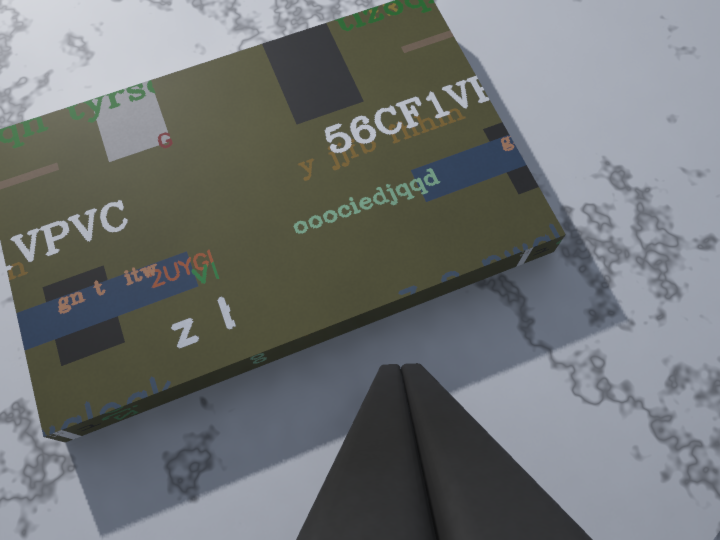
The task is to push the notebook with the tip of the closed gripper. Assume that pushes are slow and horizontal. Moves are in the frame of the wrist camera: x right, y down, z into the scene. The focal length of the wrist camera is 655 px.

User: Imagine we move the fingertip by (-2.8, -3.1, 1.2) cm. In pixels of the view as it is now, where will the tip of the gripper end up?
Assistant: (301, 259)

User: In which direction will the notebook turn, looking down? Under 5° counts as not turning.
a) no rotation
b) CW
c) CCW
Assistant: a

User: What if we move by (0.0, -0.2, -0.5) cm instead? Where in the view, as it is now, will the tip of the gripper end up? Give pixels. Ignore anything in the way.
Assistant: (401, 370)

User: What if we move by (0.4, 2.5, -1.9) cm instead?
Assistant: (423, 491)

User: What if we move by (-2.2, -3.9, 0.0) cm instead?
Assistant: (318, 227)
